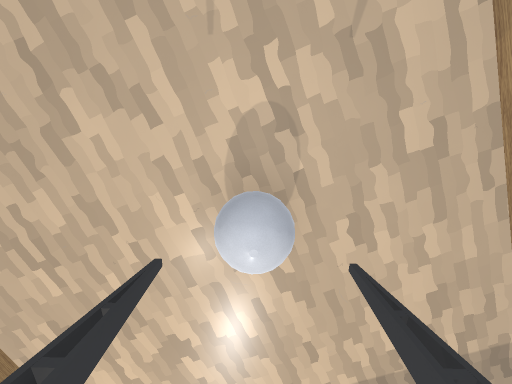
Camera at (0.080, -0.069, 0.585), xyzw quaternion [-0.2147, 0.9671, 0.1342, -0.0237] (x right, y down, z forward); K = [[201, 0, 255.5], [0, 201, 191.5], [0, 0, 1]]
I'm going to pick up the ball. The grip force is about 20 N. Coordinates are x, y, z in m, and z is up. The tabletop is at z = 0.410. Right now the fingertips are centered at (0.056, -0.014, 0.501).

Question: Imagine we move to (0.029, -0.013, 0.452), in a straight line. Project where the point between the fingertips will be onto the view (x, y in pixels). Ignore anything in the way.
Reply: (288, 238)

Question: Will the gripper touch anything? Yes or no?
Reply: Yes

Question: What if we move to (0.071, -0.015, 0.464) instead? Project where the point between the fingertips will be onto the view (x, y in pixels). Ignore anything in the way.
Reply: (235, 220)

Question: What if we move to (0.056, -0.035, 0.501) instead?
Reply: (274, 228)

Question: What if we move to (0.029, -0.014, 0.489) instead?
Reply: (299, 269)

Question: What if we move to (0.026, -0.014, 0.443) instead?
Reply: (291, 232)

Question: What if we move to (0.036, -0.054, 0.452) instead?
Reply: (307, 185)

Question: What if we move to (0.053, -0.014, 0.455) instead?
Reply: (260, 226)

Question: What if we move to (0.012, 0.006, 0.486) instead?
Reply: (307, 302)

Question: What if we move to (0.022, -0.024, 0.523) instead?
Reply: (345, 312)
